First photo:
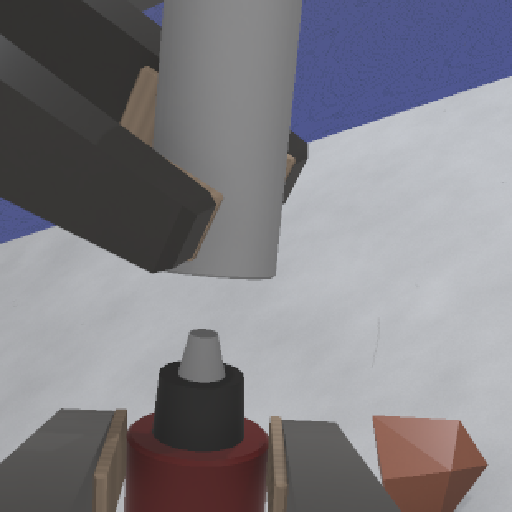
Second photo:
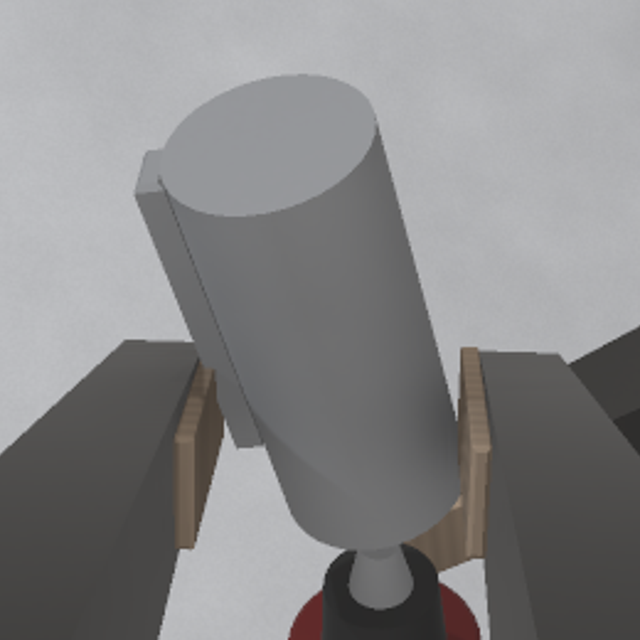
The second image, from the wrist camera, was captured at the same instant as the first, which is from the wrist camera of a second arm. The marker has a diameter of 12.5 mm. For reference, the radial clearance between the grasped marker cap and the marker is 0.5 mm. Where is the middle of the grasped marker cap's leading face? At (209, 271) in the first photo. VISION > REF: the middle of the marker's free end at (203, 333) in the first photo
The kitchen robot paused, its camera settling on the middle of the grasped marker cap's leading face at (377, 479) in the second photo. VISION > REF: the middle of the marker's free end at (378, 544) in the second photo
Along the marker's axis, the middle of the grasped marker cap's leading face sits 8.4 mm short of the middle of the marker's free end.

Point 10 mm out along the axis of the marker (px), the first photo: (207, 258)
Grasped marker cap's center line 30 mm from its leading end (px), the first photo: (230, 28)
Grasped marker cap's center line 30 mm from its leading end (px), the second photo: (297, 235)
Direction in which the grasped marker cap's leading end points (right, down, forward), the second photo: [0.20, 0.69, 0.69]
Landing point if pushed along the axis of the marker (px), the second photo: (380, 541)
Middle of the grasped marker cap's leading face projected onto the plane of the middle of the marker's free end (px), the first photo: (206, 334)
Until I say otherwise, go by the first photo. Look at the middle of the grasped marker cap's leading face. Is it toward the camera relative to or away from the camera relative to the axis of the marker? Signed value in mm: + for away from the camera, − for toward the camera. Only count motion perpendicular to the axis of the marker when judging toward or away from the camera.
-0.3
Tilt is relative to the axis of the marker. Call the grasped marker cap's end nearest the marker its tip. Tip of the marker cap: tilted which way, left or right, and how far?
2° to the left
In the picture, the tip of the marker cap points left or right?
left
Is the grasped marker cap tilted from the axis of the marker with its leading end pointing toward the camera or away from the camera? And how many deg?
Toward, 10°
